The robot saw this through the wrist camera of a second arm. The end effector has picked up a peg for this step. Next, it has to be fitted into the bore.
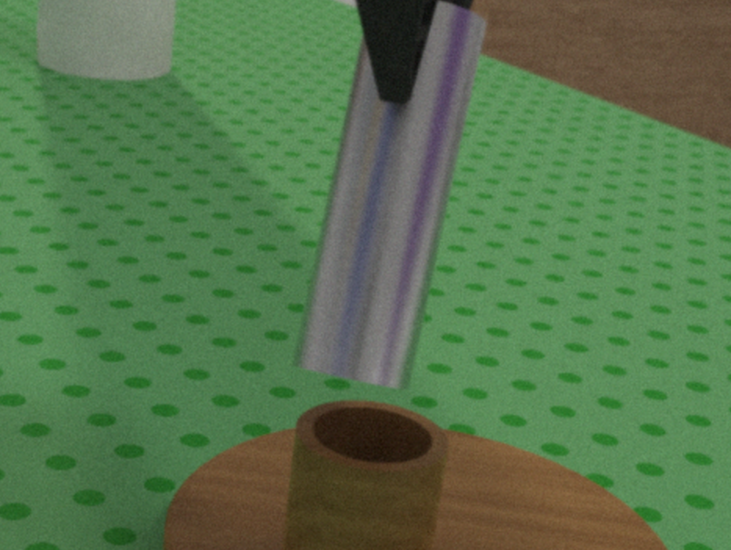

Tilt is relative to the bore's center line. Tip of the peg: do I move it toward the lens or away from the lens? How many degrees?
Away from the lens, 22.2°
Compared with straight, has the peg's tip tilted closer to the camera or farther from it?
Closer to the camera.
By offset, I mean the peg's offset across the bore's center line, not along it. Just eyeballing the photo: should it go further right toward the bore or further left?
It should go further right.
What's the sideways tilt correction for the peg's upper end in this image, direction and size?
Left, 4.4°
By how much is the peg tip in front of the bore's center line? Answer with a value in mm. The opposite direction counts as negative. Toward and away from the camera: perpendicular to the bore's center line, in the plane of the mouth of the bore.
-0.9
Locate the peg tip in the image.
x=350, y=377
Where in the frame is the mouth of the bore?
x=372, y=434
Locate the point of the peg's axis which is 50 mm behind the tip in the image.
x=404, y=121
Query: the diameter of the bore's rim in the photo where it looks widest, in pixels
121 px
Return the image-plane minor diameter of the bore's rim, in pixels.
54 px
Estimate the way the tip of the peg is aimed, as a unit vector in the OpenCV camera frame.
[-0.21, 0.98, -0.01]
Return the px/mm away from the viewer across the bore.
2.3
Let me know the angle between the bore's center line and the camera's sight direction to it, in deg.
63.7 degrees
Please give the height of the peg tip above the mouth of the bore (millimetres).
10.9 mm
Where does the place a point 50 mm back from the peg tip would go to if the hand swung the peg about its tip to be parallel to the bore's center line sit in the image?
x=383, y=122
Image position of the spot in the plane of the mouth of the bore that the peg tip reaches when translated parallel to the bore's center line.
x=343, y=427
